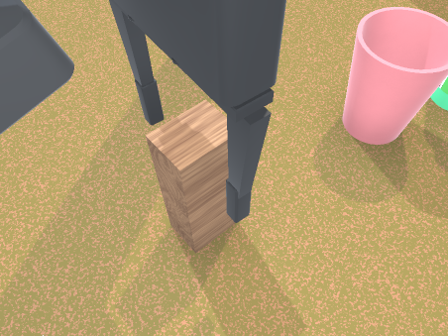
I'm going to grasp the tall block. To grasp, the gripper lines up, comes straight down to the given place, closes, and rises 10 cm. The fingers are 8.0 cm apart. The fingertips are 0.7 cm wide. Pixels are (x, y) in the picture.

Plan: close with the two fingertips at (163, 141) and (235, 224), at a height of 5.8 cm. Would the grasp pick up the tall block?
Yes.
